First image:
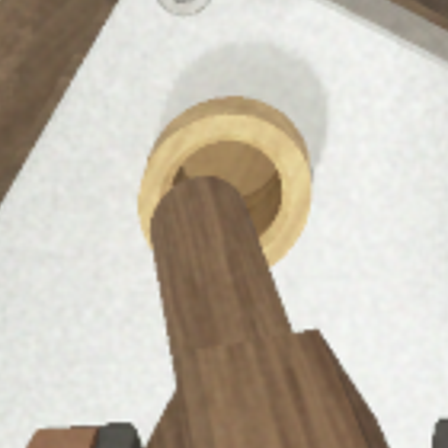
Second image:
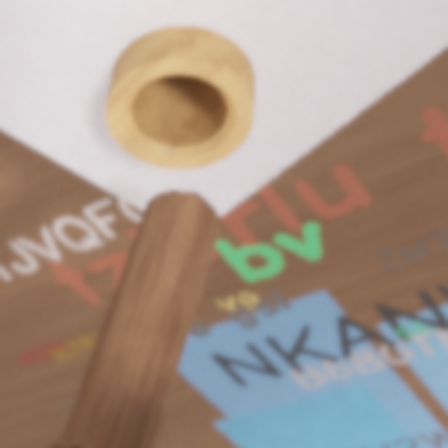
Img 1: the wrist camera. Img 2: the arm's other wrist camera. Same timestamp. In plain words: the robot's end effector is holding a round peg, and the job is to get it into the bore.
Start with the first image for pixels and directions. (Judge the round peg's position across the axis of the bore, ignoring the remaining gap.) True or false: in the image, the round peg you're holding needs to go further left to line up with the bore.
False

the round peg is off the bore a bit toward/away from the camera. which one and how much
toward, 2.8 mm

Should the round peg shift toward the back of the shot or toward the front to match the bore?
Toward the back

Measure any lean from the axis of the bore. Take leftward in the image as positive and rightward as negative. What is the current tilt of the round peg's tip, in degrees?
10°
